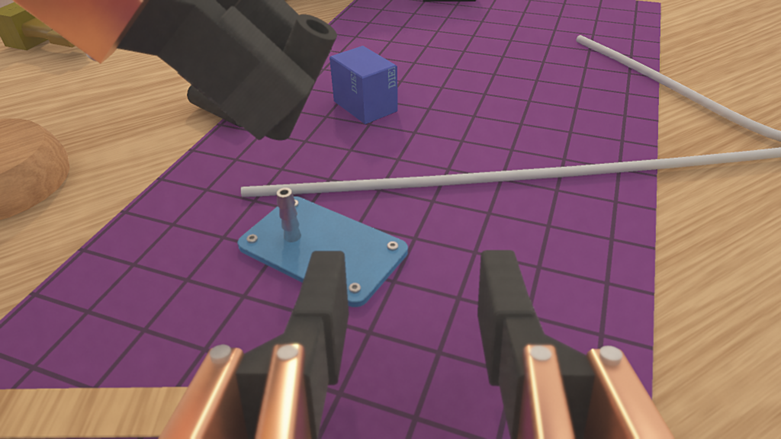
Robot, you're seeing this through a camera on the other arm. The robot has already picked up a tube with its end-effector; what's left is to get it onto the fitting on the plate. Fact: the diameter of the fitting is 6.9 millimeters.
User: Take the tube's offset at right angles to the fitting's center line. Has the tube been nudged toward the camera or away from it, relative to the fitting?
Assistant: Toward it
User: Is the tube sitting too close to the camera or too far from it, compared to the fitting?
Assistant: Too close
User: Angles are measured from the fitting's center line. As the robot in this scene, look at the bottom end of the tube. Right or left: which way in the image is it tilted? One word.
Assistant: left
